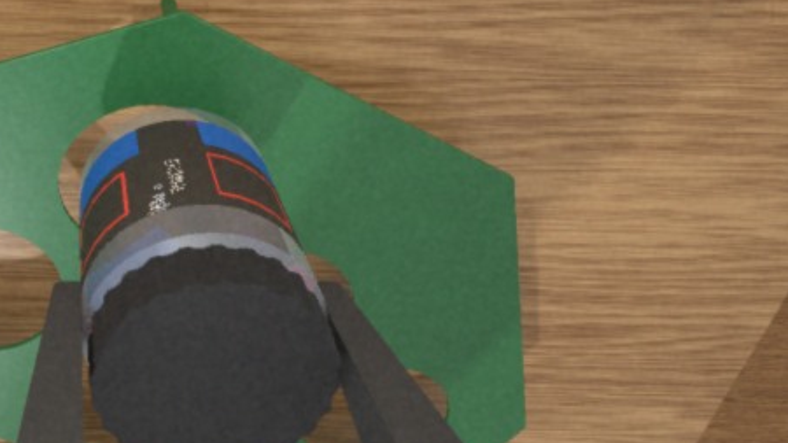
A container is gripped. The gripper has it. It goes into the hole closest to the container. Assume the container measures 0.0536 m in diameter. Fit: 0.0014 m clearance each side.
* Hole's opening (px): (147, 183)
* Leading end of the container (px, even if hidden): (172, 188)
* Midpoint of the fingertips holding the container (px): (195, 287)
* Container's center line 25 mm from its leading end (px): (183, 238)
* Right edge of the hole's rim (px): (237, 169)
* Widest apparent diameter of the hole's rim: 179 px
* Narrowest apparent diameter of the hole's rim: 146 px
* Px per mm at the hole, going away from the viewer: 2.6
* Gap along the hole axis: 17.6 mm
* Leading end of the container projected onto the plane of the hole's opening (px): (166, 154)
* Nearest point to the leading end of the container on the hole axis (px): (152, 217)
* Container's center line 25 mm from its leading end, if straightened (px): (182, 244)
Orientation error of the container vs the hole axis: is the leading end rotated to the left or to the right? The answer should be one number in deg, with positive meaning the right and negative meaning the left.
-1
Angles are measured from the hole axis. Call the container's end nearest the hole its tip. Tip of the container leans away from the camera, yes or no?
Yes
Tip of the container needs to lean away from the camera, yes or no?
No
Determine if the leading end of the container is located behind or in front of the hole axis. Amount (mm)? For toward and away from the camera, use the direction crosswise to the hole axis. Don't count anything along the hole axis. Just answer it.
9.5 mm in front
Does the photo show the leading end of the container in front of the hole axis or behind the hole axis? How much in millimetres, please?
9.5 mm in front
